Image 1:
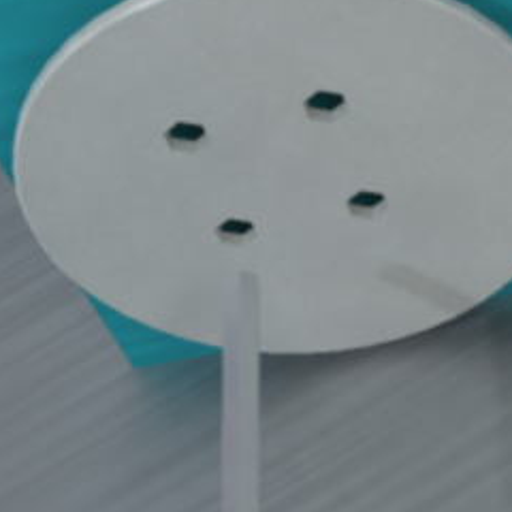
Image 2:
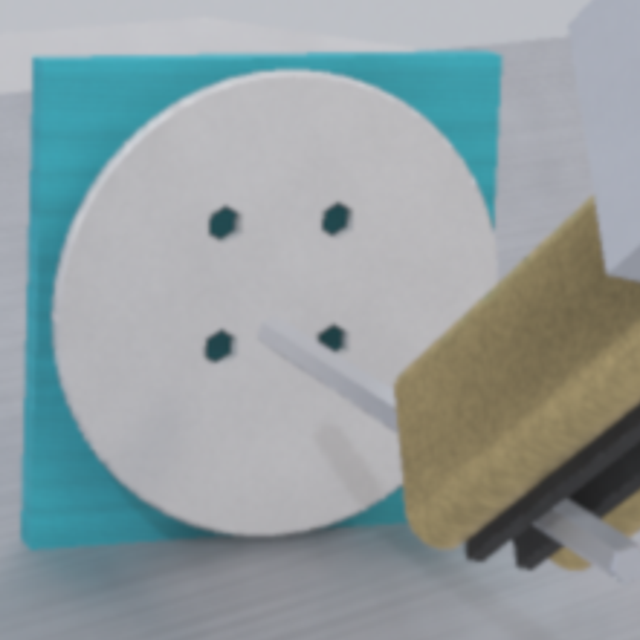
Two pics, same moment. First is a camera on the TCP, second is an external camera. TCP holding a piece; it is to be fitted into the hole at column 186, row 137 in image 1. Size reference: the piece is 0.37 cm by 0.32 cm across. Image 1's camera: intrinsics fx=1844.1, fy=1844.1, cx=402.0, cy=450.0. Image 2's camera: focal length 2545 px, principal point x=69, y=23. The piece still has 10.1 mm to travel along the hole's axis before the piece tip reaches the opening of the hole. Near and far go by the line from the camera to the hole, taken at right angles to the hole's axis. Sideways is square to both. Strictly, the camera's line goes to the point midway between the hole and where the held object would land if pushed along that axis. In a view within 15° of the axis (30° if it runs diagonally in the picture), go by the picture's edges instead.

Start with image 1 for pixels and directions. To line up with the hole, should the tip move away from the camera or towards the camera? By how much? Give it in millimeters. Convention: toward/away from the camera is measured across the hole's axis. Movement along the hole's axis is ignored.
Towards, 8.9 mm

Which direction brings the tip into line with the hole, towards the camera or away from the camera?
Towards

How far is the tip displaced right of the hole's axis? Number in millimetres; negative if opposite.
5.5

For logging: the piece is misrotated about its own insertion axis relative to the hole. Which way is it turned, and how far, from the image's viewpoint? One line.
clockwise 13 degrees

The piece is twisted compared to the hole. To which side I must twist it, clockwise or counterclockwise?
Counterclockwise
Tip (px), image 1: x=241, y=280
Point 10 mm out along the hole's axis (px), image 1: x=184, y=216
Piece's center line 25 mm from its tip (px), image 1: x=240, y=497
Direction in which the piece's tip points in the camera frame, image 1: [-0.05, -0.83, 0.56]
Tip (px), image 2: x=271, y=331
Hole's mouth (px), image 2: x=225, y=224
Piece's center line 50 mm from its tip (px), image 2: x=470, y=460
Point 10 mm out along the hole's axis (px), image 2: x=256, y=242
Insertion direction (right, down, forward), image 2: [-0.29, -0.12, 0.95]
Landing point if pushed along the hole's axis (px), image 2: x=239, y=310
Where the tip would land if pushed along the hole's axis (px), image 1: x=242, y=201
